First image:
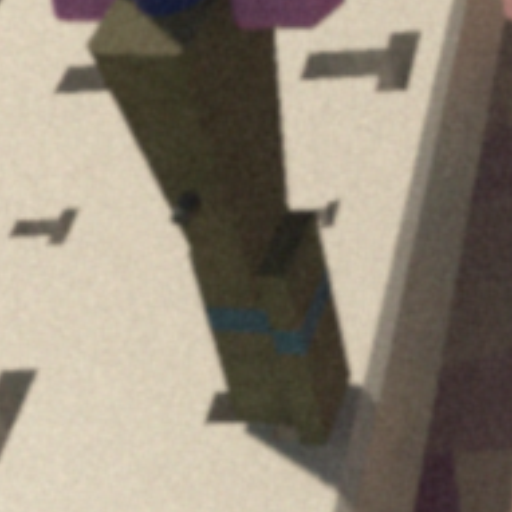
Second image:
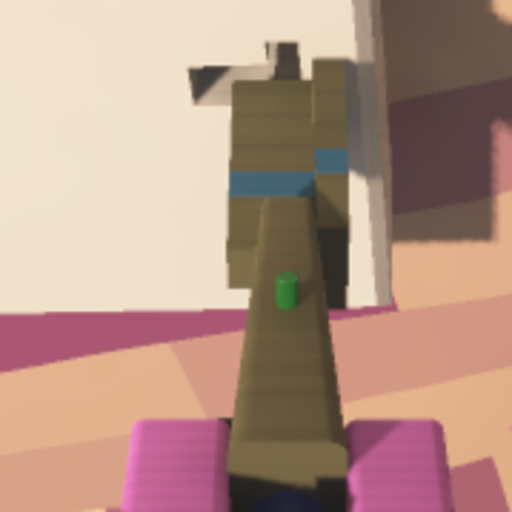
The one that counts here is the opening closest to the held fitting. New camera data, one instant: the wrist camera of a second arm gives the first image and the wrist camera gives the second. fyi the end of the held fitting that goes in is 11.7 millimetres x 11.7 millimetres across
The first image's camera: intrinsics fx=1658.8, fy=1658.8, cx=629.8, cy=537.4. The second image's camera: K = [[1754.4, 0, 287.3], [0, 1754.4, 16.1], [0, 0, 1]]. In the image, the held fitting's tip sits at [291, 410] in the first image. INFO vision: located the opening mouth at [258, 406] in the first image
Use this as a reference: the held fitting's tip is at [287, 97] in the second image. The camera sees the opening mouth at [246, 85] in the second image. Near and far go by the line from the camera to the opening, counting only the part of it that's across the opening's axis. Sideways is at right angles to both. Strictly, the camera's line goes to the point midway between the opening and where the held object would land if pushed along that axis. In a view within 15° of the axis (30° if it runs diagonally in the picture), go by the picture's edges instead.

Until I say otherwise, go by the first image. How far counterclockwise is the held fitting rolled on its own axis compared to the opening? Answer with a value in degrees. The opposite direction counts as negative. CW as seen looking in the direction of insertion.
-4.8
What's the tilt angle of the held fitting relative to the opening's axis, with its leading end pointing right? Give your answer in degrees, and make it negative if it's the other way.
-2.6
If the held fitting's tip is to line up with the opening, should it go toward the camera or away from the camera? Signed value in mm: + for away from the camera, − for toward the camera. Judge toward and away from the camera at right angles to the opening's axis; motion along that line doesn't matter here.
3.1
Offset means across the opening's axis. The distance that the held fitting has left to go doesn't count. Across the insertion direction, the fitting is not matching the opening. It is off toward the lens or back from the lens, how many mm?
Toward the lens, 3.1 mm.
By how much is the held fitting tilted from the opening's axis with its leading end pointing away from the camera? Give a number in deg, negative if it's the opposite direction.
1.0
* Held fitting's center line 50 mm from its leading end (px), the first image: [191, 18]
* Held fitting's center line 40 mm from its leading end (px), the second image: [287, 402]
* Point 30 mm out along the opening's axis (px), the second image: [225, 302]
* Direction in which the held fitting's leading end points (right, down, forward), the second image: [0.00, -0.65, 0.76]
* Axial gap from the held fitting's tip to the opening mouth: 0.4 mm
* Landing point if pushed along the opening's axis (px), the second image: [288, 94]
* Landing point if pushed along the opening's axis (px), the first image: [292, 413]
